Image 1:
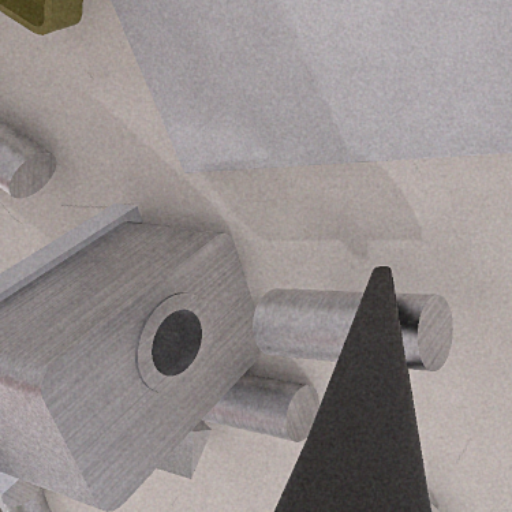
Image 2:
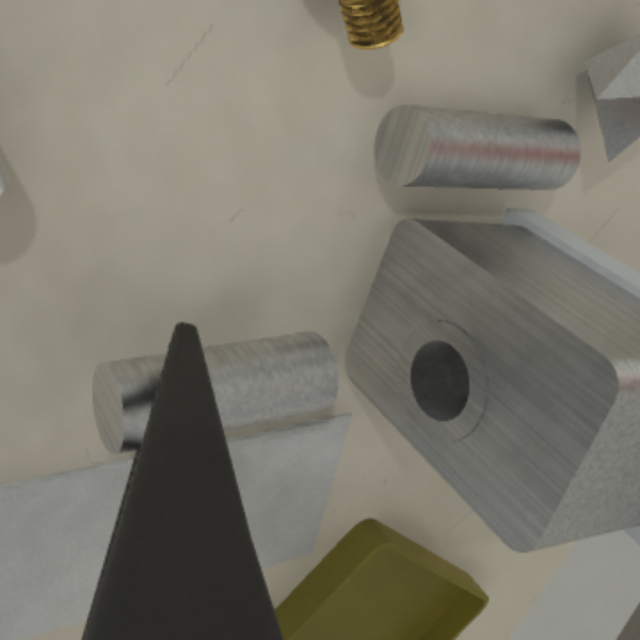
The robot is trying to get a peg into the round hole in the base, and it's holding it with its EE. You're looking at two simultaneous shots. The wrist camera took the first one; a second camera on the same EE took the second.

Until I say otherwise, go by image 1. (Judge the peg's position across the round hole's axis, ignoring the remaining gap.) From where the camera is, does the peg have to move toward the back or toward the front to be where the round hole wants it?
front
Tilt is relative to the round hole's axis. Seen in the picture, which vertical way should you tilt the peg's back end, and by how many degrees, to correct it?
Down, 5°
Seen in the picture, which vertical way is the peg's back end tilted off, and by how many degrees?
Up, 5°
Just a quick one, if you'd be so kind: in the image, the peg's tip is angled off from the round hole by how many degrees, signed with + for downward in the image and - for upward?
+5°
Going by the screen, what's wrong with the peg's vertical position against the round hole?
It's high
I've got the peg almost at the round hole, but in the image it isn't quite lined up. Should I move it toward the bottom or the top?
bottom
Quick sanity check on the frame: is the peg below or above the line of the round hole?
Above
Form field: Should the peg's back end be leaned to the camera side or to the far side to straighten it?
The back end should be leaned 5° to the far side.
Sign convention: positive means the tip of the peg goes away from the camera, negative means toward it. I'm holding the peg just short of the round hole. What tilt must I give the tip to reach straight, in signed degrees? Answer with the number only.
-5
